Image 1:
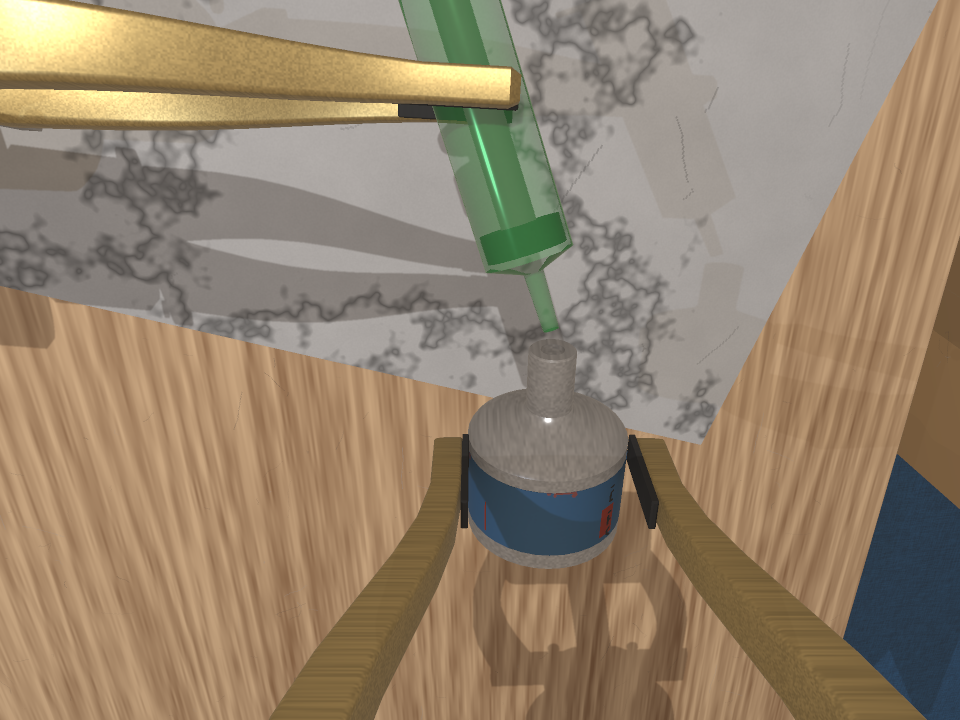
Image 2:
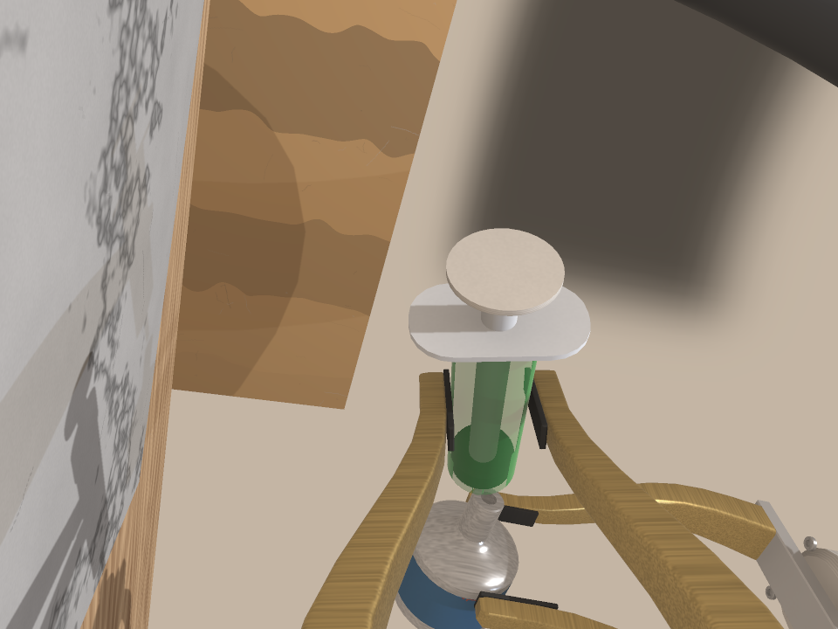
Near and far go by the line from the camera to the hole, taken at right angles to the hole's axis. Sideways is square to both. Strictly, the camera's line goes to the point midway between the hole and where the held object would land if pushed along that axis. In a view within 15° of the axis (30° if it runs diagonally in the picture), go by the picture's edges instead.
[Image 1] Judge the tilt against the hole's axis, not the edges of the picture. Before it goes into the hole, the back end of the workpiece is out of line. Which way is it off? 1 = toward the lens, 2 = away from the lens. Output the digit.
2
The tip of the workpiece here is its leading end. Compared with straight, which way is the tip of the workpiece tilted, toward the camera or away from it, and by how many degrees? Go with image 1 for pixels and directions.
Toward the camera, 16°
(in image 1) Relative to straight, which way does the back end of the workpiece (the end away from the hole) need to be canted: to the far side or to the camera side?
Camera side
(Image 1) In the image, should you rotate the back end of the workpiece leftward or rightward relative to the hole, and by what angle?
Rightward, 20°
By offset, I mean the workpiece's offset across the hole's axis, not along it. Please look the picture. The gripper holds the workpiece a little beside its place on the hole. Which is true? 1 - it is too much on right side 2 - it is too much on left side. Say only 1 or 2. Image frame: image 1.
2
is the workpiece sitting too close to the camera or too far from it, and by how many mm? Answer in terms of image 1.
too far from the camera, 4.4 mm
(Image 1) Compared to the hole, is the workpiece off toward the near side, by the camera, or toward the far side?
Toward the far side, 4.4 mm.
